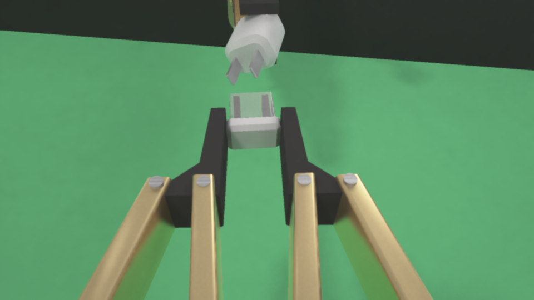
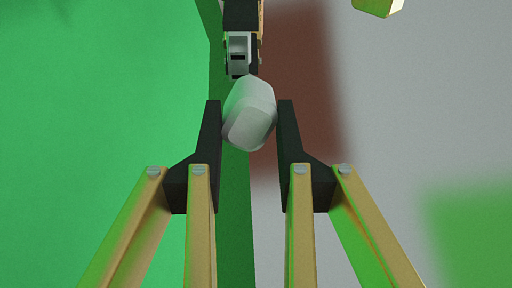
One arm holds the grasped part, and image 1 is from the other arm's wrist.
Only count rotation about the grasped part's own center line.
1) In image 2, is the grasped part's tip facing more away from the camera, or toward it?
Away
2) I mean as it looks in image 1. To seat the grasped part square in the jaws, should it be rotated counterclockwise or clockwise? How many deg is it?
28° clockwise
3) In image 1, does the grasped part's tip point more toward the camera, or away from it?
Toward
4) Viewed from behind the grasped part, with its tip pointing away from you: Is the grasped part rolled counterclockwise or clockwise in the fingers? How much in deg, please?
28° clockwise
